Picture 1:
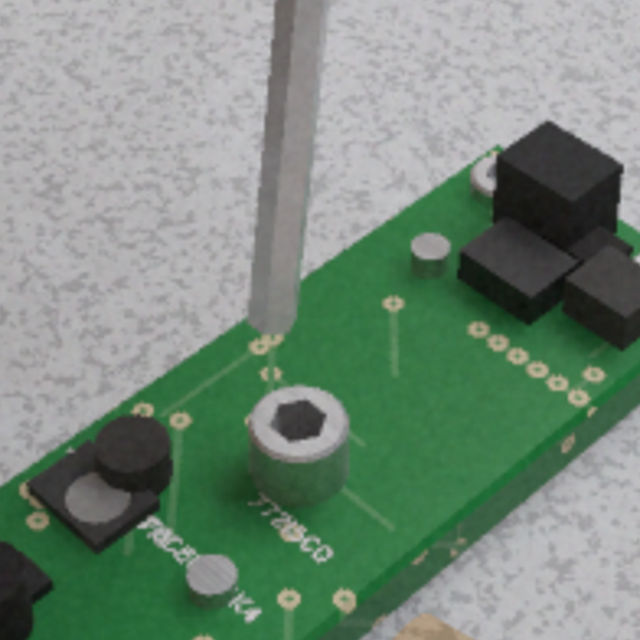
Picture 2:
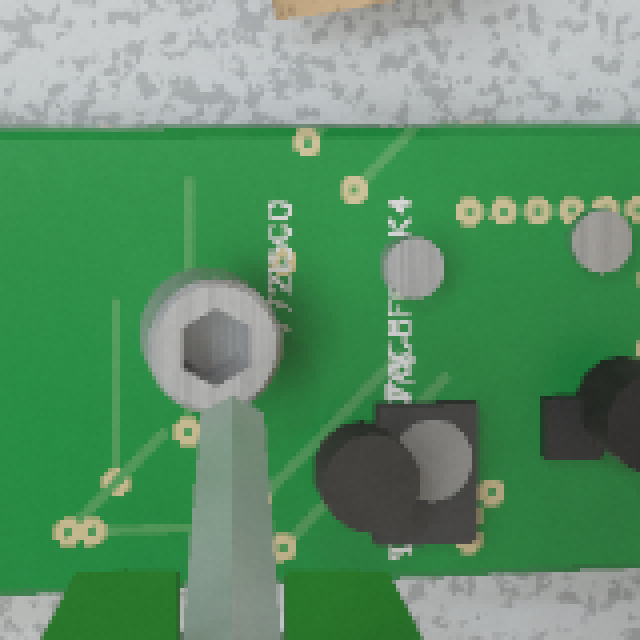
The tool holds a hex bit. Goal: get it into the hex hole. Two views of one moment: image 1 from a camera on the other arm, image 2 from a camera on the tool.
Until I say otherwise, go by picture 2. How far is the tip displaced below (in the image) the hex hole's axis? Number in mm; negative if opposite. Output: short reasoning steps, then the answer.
Tip at (232, 430), hex hole at (216, 347)
Gap along the axis ≈ 9.4 mm
Pushed straight in, it lands at (212, 398)
Its miss has a component of 50.4 px down in the image
Scale that way ≈ 15.55 px/mm
Offset = 50.4 / 15.55 = 3.2 mm
Answer: 3.2

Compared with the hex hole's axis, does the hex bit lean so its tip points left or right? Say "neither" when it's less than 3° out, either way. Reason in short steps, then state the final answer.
Tip at (232, 430)
30 mm back along its center line: (232, 584)
If it were straight, that would be at (327, 583)
The difference has a component of 94.1 px left
At about 22.89 px/mm, that's 94.1 / 22.89 = 4.1 mm
Its back end leans asin(4.1 / 30) = 8° that way, so its tip points right
Answer: right
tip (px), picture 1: (271, 322)
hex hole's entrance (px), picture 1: (298, 420)
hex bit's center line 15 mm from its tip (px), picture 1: (285, 176)
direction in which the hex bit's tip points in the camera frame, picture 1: [-0.09, 0.83, 0.55]
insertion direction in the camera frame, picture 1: [0.01, 0.78, 0.63]
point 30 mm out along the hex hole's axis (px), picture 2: (295, 457)
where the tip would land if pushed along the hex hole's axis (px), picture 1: (274, 399)

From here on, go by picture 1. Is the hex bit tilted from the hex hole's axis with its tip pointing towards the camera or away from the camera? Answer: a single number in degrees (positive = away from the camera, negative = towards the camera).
-5

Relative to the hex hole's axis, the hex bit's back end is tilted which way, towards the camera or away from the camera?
away
